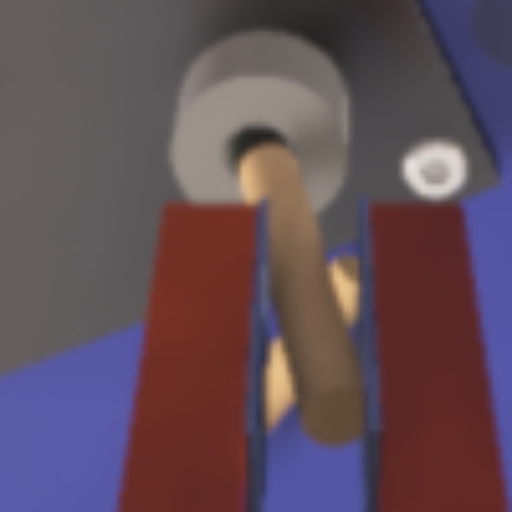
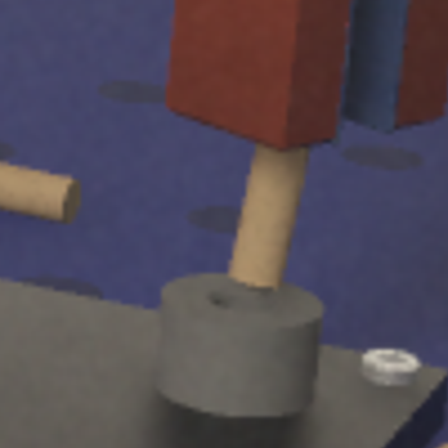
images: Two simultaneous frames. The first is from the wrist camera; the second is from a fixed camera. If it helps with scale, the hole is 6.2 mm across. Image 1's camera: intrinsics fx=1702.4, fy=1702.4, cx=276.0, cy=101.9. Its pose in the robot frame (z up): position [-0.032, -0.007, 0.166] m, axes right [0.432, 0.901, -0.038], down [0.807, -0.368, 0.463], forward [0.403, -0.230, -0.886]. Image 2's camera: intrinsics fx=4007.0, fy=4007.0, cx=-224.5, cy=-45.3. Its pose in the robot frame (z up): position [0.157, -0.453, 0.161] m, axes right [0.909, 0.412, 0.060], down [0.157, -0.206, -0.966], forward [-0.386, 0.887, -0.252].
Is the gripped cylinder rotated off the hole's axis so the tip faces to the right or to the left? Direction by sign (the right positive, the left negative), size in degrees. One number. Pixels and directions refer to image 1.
-10.1

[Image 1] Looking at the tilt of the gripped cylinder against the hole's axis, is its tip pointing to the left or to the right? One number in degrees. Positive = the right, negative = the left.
-10.1

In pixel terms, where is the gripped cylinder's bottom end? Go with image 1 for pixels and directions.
(269, 172)

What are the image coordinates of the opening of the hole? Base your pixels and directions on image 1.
(259, 154)

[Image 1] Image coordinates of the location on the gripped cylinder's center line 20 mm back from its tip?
(299, 281)

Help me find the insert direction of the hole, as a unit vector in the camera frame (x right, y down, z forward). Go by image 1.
[0.04, -0.46, 0.89]

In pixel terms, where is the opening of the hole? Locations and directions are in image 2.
(242, 300)

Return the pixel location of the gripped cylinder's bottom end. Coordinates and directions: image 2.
(255, 280)

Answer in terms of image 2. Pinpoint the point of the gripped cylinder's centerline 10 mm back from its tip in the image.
(274, 191)

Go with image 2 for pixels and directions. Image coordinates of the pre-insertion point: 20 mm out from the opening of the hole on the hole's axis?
(259, 125)

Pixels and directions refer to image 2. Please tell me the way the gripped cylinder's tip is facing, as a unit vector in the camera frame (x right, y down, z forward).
[-0.19, 0.97, 0.13]

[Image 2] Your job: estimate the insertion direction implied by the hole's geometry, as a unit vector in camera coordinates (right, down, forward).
[-0.06, 0.97, 0.25]

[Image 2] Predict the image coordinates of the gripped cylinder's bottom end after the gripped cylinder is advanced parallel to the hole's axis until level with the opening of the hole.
(253, 300)

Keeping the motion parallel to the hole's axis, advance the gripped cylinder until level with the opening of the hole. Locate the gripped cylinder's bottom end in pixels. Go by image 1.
(270, 160)

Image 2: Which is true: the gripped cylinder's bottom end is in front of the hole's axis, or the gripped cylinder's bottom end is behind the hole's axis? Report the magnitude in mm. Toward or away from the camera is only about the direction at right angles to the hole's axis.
0.4 mm behind
